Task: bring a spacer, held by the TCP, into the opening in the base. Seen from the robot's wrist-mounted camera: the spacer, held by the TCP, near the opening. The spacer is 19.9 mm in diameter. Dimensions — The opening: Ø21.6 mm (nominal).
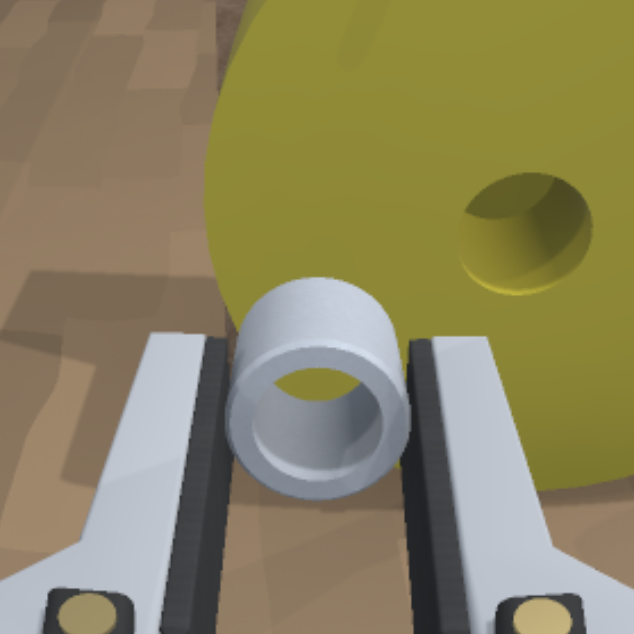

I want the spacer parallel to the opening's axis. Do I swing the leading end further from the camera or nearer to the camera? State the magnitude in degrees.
11° nearer

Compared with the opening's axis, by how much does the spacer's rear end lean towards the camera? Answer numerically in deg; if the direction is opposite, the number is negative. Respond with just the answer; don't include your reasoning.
11

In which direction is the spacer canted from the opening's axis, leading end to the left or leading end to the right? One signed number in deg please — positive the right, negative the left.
-3

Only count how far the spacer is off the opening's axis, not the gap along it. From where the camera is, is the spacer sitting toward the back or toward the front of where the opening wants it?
front

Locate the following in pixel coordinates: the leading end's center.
(316, 352)

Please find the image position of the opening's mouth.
(525, 235)

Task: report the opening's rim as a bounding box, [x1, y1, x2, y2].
[456, 173, 592, 294]

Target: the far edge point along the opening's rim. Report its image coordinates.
(532, 293)

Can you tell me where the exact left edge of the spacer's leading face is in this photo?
(238, 365)

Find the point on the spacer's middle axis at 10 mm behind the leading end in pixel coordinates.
(317, 386)

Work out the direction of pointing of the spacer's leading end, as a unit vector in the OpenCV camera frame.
[0.00, -0.13, 0.99]

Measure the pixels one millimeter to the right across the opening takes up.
6.4

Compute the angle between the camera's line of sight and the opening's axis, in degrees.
30

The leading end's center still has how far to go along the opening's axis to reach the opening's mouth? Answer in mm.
32.7 mm

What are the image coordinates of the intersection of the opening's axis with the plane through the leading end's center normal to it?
(568, 356)

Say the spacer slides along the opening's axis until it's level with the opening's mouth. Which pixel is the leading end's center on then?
(318, 229)
